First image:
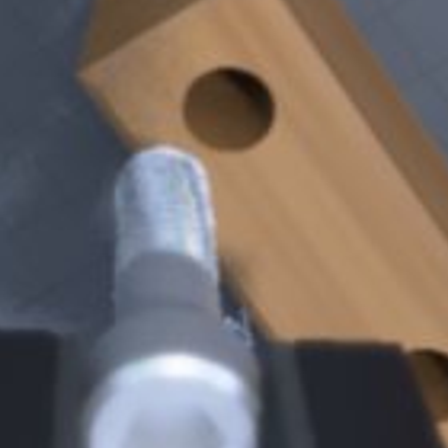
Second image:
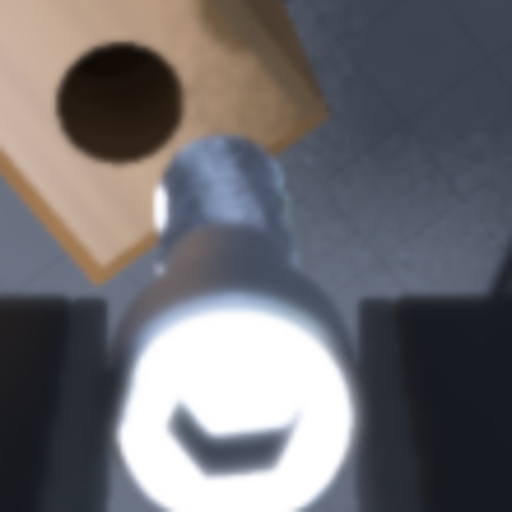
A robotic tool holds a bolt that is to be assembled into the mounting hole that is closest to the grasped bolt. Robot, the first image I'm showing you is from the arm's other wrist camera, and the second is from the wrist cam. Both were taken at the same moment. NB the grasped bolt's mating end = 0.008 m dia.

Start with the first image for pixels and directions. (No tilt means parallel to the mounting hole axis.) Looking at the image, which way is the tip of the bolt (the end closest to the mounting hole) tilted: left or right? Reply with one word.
left
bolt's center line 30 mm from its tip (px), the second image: [232, 381]
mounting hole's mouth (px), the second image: [120, 103]
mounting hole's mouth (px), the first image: [228, 110]
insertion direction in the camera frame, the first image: [0.11, -0.31, 0.94]
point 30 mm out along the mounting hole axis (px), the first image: [221, 267]
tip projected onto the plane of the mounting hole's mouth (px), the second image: [198, 104]
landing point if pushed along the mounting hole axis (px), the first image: [172, 104]

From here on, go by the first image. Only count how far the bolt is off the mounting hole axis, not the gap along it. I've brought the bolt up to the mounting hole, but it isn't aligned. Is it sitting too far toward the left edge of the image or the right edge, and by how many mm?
The left edge, 5.3 mm
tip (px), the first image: [162, 187]
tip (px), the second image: [222, 193]
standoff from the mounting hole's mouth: 17.4 mm

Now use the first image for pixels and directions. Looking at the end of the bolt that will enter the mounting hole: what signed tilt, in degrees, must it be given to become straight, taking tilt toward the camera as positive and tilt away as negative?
-2°

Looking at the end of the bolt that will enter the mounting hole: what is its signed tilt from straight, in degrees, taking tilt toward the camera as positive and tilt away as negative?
2°
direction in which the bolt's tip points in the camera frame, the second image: [-0.02, -0.33, 0.94]

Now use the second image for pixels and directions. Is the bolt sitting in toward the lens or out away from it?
out

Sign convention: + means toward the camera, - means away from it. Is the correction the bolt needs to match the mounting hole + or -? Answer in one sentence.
The correction is +.

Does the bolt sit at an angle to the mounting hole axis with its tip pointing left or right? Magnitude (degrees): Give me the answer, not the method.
right, 4 degrees

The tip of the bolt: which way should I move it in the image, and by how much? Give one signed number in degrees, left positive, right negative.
4°

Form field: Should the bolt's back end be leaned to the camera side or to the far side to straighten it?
The back end should be leaned 3° to the far side.

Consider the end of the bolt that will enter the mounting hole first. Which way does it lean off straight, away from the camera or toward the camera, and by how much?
Away from the camera, 3°

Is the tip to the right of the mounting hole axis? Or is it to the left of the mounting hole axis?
right
